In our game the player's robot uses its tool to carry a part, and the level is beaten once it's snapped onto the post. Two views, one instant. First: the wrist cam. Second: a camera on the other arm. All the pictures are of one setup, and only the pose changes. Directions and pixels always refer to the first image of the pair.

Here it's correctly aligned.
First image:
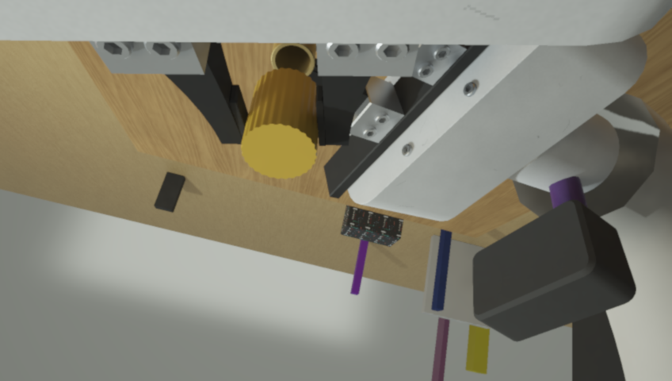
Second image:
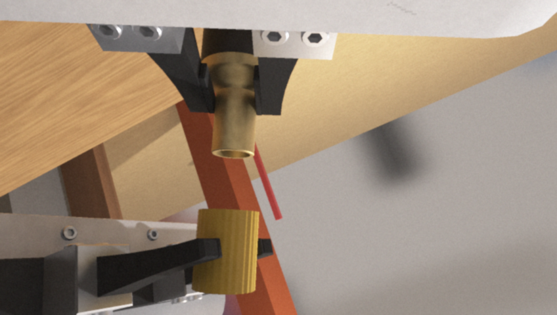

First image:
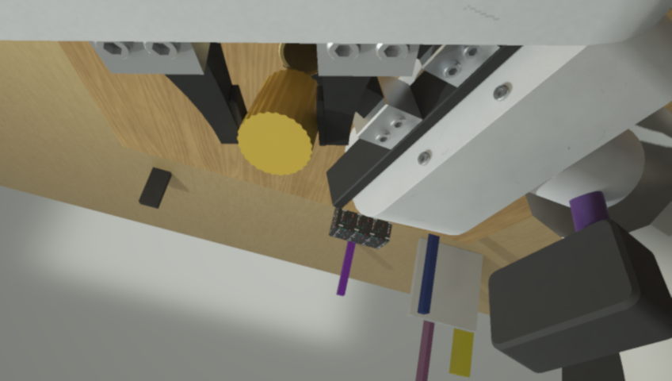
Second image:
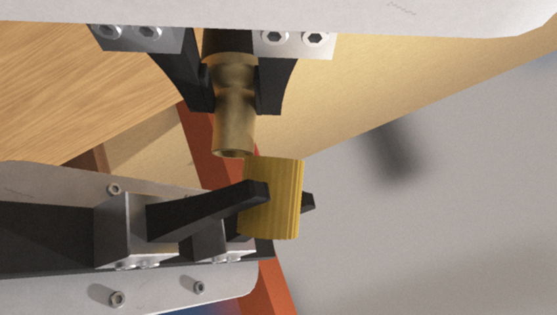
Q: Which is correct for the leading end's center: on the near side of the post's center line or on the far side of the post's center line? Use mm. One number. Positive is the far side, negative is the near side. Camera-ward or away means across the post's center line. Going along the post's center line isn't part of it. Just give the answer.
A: 13.5
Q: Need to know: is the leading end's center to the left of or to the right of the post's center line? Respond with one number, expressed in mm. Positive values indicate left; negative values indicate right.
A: 1.4
